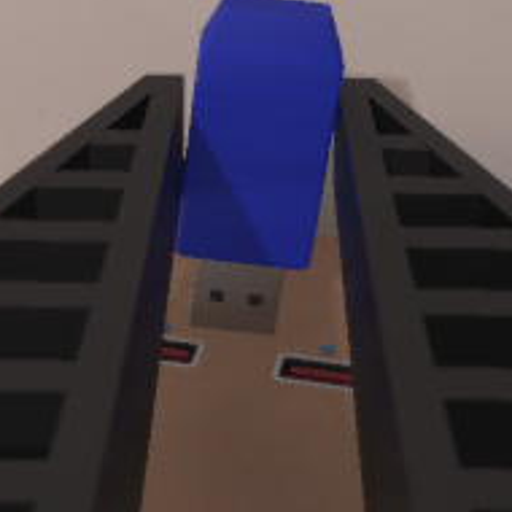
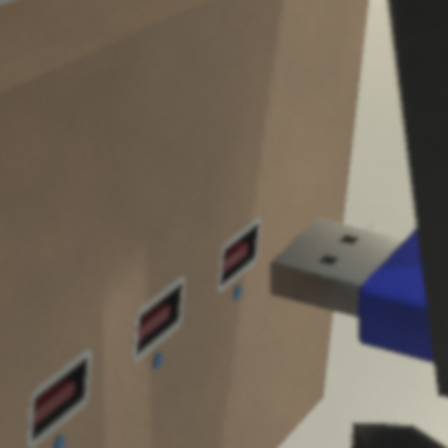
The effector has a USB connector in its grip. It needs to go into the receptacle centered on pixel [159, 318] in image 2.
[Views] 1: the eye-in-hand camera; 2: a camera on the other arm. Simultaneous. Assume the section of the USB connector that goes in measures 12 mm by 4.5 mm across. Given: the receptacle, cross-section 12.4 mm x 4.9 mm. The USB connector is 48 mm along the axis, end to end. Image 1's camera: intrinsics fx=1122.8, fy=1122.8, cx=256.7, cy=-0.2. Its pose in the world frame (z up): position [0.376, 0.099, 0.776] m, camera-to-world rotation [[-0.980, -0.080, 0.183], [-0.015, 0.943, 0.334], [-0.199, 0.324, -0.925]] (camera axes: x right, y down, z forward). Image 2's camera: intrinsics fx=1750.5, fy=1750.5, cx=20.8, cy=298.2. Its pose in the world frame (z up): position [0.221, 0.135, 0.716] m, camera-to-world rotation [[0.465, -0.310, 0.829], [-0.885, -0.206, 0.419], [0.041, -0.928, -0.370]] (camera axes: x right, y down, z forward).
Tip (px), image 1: (231, 321)
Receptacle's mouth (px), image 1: (322, 372)
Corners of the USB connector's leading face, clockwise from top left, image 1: (189, 307), (274, 316), (274, 337), (187, 327)
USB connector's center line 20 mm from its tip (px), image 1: (249, 198)
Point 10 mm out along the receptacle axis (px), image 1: (324, 314)
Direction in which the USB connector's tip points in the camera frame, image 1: [-0.13, 0.92, 0.36]
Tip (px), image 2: (293, 255)
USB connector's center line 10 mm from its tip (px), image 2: (373, 275)
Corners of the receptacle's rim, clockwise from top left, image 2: (138, 315), (182, 281), (179, 320), (135, 356)
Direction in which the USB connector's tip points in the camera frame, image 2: [-0.82, -0.24, 0.52]
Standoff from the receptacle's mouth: 11 mm
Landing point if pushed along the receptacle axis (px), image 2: (204, 237)
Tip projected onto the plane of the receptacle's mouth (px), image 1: (230, 387)

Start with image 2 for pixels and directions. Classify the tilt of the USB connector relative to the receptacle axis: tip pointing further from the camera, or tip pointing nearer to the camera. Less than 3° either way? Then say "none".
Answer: Further

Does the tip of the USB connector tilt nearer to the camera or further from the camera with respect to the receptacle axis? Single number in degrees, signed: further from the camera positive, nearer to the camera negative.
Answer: 6

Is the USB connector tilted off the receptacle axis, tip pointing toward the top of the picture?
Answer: Yes

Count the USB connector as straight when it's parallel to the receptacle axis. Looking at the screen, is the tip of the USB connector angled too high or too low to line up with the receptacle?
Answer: Too high

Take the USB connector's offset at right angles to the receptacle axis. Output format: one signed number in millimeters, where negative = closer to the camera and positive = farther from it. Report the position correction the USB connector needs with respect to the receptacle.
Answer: -9

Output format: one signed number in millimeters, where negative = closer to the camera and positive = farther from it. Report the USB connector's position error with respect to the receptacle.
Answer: 9

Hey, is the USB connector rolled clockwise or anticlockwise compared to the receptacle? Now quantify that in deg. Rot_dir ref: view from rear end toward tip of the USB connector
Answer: 11° anticlockwise

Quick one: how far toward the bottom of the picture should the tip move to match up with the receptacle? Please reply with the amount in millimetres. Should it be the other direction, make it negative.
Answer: 10

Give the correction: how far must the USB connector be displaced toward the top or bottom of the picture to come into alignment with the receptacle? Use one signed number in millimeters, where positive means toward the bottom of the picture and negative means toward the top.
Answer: +10 mm

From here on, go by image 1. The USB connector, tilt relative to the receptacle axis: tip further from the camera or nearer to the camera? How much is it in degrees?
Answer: 1° further
